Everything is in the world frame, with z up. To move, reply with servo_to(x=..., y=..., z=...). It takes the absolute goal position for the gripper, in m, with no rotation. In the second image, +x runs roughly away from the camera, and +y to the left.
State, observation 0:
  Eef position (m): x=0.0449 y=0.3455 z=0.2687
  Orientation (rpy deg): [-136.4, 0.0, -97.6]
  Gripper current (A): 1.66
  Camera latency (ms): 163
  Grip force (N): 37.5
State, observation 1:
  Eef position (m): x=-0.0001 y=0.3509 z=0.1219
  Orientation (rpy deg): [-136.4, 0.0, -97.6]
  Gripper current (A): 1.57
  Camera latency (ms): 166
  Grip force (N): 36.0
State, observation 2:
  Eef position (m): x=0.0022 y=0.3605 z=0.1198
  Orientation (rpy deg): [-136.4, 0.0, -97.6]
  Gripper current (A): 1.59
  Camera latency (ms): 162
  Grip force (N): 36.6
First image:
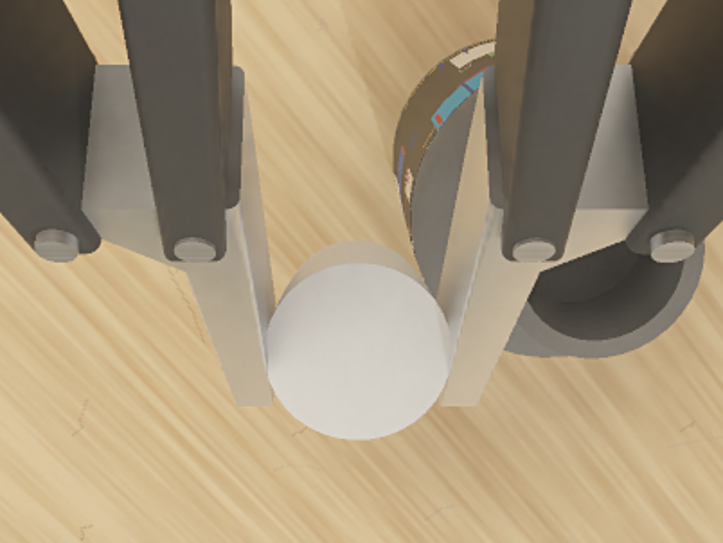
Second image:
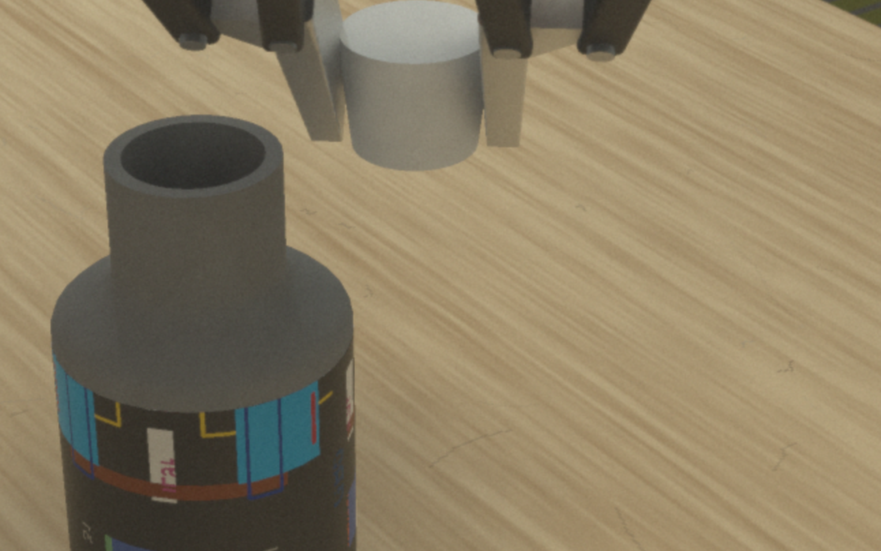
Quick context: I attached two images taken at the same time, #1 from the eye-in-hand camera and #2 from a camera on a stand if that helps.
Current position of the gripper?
x=0.0022 y=0.3605 z=0.1198
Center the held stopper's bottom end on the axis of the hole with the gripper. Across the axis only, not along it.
servo_to(x=-0.0003, y=0.4017, z=0.1198)
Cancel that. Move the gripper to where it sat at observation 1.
servo_to(x=-0.0001, y=0.3509, z=0.1219)
